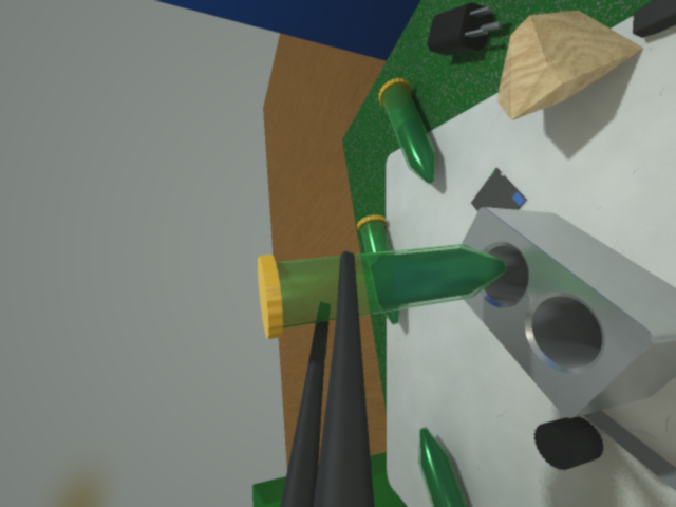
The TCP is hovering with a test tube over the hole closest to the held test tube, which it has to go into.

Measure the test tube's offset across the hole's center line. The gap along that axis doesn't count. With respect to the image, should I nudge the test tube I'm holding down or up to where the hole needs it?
down

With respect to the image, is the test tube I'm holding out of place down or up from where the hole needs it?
up

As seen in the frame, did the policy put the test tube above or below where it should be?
Above

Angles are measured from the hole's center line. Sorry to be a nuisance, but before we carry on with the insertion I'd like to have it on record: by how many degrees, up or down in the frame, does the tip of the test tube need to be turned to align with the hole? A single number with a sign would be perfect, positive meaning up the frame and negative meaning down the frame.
-6°

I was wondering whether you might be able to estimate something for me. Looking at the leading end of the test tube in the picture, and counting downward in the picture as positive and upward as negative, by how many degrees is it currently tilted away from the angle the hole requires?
-6°

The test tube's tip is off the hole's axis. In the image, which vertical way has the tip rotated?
Up

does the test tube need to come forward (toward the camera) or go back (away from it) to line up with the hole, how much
back, 3 mm

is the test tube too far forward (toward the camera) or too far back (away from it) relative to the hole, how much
too far forward, 3 mm

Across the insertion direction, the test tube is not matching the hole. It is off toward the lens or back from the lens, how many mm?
Toward the lens, 3 mm.

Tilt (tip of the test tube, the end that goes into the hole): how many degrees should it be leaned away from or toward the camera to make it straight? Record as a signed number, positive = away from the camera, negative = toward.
5°

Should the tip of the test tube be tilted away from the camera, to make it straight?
Yes

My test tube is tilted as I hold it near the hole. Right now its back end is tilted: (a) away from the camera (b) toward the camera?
a
